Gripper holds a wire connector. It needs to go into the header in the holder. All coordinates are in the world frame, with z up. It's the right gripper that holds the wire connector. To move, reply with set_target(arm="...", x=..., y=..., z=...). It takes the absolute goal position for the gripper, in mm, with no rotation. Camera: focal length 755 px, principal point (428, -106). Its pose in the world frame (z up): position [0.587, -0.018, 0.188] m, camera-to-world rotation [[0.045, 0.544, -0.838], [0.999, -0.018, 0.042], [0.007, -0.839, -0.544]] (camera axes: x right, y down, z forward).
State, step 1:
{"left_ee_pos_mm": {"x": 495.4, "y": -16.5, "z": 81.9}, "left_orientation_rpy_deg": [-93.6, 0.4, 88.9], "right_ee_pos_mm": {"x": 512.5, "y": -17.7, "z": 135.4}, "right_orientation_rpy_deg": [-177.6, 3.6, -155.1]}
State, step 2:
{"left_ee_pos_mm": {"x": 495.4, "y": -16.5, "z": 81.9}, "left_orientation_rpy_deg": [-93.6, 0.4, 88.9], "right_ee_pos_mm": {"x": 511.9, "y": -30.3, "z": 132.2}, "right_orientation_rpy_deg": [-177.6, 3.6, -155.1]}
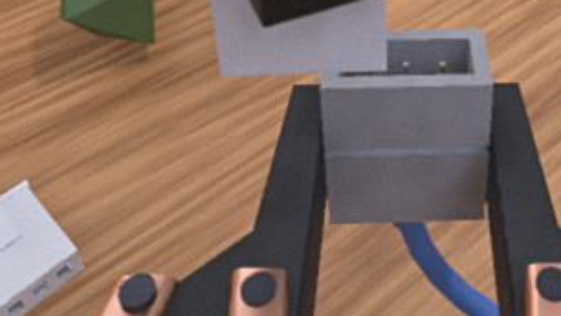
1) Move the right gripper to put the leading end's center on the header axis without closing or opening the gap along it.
set_target(arm="right", x=494.6, y=-16.8, z=130.3)
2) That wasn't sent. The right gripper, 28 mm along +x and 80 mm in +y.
set_target(arm="right", x=539.9, y=49.7, z=132.2)
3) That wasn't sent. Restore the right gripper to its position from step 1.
set_target(arm="right", x=512.5, y=-17.7, z=135.4)
